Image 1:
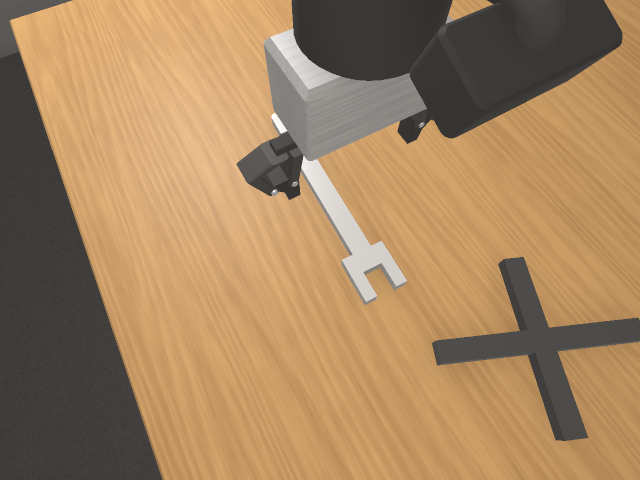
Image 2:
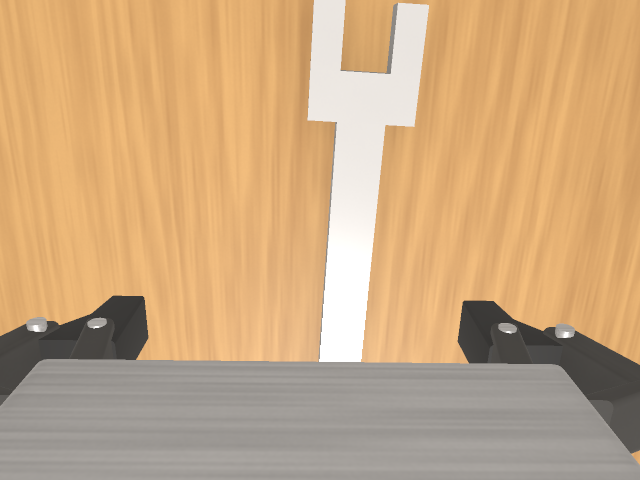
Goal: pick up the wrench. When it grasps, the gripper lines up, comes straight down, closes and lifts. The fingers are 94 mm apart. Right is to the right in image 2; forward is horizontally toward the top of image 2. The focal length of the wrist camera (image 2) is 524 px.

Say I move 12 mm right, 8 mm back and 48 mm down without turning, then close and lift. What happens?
It's held firmly, and lifts cleanly.

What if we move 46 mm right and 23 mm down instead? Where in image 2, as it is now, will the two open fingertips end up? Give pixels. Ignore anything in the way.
(301, 284) and (574, 288)

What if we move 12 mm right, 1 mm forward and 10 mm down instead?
(192, 299) and (487, 303)

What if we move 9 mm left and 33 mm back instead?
(131, 411) and (424, 413)
